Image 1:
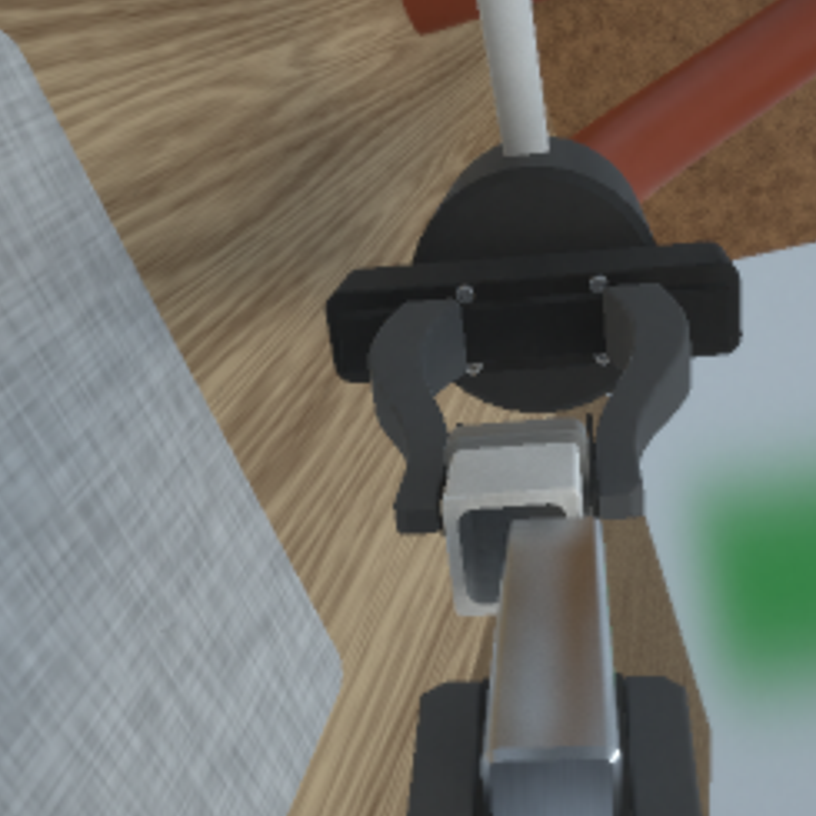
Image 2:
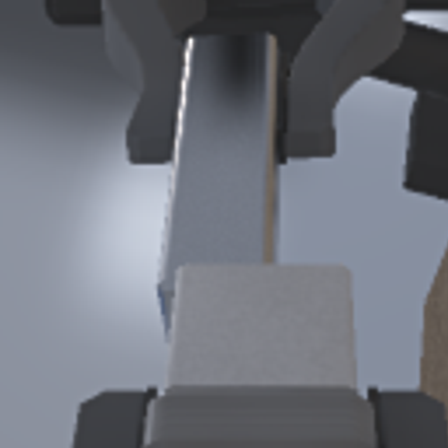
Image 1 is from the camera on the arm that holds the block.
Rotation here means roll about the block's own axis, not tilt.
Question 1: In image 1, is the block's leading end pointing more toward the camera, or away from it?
Away
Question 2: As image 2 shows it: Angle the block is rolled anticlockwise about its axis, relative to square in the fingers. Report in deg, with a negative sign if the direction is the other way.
0
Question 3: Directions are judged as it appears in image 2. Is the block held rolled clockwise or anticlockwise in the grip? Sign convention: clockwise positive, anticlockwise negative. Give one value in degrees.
0
